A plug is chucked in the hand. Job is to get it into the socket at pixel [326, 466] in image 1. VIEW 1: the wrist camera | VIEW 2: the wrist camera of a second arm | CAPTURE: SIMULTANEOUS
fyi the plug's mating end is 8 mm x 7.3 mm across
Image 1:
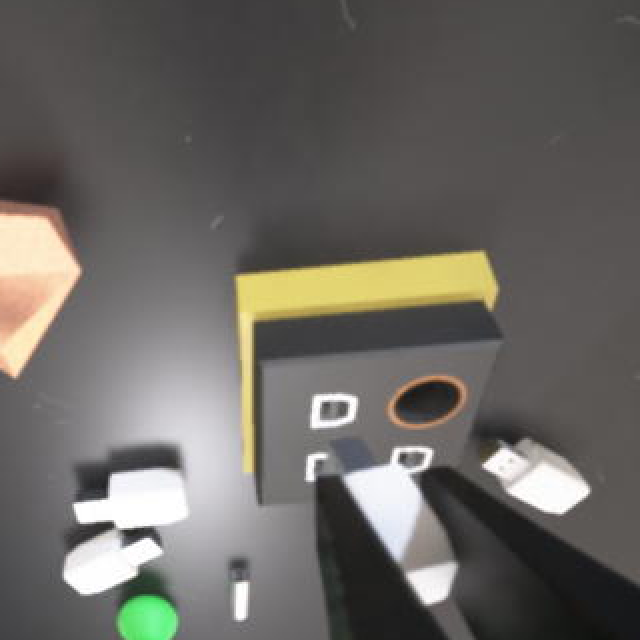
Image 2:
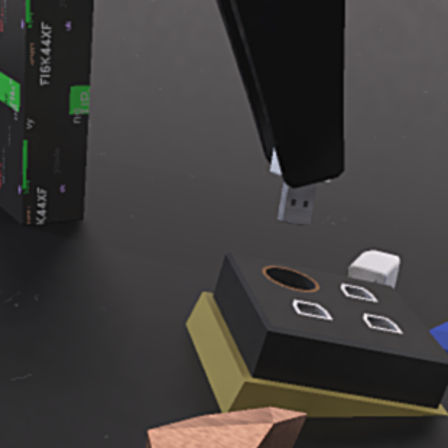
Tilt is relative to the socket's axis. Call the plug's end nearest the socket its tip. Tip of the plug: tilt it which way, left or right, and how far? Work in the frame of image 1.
12° to the right

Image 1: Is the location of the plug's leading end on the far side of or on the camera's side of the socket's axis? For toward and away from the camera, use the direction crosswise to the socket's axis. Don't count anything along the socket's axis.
Camera's side

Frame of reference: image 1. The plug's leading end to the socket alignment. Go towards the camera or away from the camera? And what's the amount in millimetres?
Away, 39 mm

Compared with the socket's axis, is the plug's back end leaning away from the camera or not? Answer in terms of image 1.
No

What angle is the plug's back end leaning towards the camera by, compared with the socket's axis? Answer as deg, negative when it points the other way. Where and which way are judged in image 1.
2

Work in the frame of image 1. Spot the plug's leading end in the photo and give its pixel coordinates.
(342, 449)

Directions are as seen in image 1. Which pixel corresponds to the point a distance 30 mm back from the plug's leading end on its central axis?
(410, 565)

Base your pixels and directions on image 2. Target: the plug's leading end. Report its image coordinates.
(291, 222)

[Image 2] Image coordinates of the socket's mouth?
(380, 323)

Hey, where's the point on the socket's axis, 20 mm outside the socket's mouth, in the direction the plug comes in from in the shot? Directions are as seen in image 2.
(403, 262)

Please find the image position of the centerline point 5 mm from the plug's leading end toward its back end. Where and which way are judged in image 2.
(294, 204)

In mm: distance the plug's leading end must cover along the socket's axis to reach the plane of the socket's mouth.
26 mm

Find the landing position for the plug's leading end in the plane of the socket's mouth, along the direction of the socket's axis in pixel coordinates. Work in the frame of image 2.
(264, 305)

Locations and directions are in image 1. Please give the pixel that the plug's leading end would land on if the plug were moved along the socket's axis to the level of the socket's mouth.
(321, 366)

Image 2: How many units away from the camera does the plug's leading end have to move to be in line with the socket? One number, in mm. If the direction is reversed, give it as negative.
19

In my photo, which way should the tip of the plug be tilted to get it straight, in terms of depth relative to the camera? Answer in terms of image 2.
Away from the camera

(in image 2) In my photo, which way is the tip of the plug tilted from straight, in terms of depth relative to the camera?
Toward the camera
